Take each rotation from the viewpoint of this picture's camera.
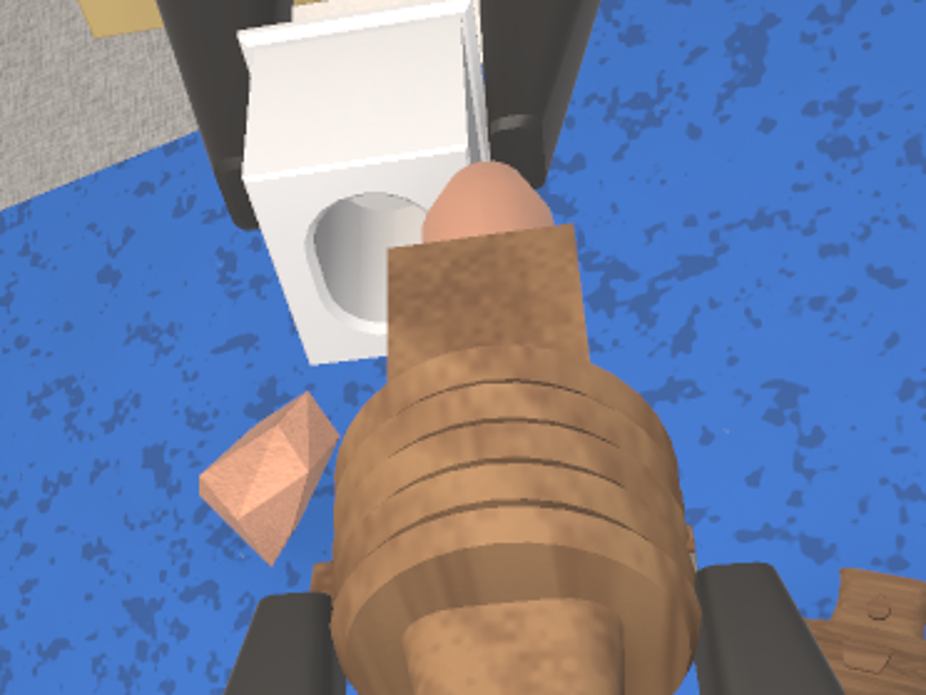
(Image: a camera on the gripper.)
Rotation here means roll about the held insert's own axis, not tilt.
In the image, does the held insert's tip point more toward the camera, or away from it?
Away
